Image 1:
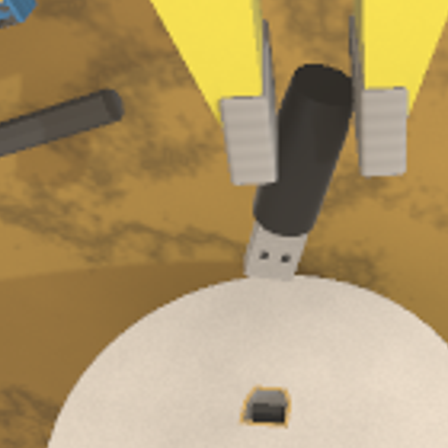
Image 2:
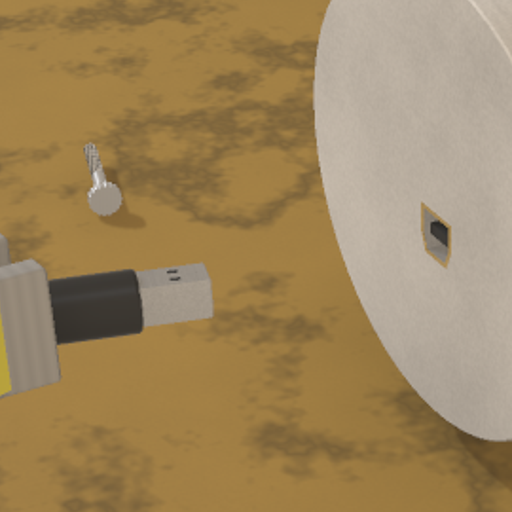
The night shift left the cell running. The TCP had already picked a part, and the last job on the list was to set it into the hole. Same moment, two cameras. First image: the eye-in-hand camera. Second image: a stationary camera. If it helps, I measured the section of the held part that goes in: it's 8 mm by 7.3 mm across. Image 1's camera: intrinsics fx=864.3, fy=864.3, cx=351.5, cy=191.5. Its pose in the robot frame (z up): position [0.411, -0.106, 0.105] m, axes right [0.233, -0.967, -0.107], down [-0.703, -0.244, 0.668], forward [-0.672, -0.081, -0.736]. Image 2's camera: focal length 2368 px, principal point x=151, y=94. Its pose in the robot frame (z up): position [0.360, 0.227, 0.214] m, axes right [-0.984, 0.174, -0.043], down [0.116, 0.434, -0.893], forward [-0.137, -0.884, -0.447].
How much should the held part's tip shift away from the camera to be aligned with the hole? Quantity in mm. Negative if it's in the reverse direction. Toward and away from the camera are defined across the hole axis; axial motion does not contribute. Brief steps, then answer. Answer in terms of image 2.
Image 2: leading end at x=209, y=291, hole at x=436, y=237
Image 1: leading end at x=267, y=263, hole at x=267, y=406
Let g be the gap along the axis, d the offset away from image 2's camera, and s the offset downward in image 2
s ≈ -1.7 mm
In image 2 it looks 38.8 mm out along the axis: 0.89 g + 0.45 d = 38.8
In image 1 it looks 3.8 mm across the axis (right is positive): 0.96 d - 0.28 s = 3.8
Solving: g = 41.8 mm, d = 3.5 mm
Answer: -3.5

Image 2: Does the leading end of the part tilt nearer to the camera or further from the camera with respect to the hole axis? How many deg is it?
nearer, 15 degrees

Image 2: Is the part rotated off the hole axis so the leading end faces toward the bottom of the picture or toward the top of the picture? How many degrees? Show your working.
Leading end at x=209, y=291
20 mm back along its center line: x=91, y=307
If it were straight, that would be at x=100, y=321
The difference has a component of 16.8 px toward the top of the picture
At about 6.06 px/mm, that's 16.8 / 6.06 = 2.8 mm
Its tail end leans asin(2.8 / 20) = 8° that way, so its leading end points toward the bottom of the picture
Answer: down, 8 degrees

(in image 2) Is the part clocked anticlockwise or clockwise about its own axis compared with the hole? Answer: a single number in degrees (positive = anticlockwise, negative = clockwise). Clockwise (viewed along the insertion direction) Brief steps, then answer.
Across its leading end, its midline runs from x=207, y=270 to x=211, y=311
Matched to the hole, that would run from x=208, y=272 to x=210, y=309
So it's rolled about 10° anticlockwise
Answer: 10
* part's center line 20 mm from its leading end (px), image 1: x=295, y=178
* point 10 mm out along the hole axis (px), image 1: x=262, y=376
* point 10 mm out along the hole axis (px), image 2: x=385, y=251
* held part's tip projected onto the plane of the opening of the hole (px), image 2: x=424, y=230
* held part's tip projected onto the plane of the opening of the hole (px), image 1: x=285, y=405

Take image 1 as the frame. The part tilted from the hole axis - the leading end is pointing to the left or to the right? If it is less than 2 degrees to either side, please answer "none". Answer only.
left
